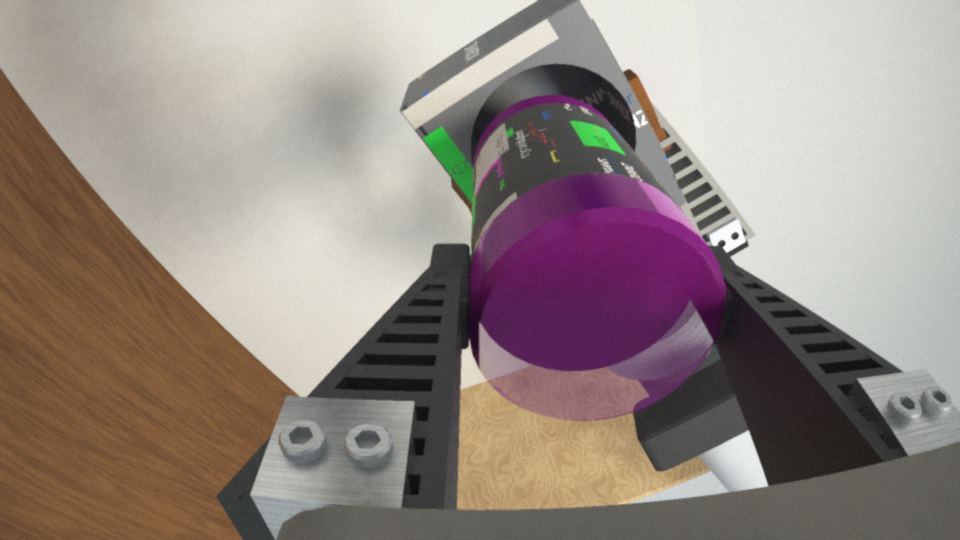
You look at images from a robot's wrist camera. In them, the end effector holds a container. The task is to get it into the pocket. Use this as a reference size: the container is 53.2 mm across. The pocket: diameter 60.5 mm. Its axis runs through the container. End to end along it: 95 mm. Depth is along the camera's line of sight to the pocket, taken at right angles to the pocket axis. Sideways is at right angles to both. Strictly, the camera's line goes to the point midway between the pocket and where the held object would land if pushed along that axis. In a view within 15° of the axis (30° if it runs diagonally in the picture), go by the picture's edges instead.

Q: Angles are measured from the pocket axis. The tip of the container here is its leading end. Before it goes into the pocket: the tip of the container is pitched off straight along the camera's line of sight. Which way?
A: Away from the lens

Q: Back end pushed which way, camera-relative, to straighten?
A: Away from the camera.

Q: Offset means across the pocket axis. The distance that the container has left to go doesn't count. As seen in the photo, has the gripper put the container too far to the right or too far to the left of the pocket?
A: It has put it too far to the left.

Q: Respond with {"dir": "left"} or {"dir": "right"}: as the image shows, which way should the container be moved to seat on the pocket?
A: {"dir": "right"}

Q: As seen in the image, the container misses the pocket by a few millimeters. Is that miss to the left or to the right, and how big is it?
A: To the left, 5 mm

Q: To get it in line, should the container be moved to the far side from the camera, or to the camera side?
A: To the camera side, 4 mm.

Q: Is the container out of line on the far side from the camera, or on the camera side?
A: On the far side from the camera, 4 mm.

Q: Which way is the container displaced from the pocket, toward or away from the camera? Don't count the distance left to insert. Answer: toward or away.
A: away
